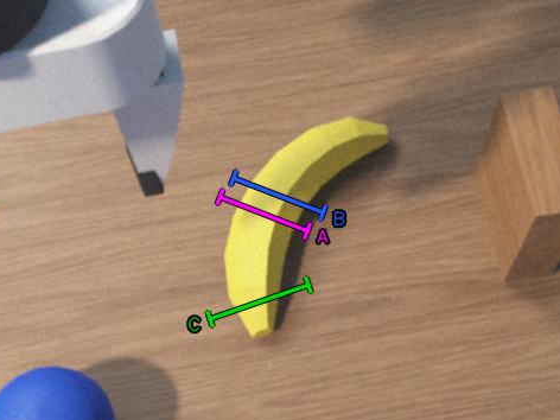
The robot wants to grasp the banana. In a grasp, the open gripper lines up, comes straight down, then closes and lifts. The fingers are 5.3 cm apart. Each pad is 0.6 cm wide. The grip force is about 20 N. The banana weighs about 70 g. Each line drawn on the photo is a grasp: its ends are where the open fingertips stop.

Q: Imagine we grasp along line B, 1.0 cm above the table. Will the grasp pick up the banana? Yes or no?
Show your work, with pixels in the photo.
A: Open fingertips: (233, 178) and (323, 212)
Way in: clear.
The fingers overlap it by 1.7 cm from their tips.
Width at the pads: 3.2 cm
Once gripped, the pads press on it about 5° from head-on.
Weight: about 70 g
Center of mass: (289, 201), 0.8 cm horizontally from the middle of where it's gripped
The pads can hold that.
Answer: Yes
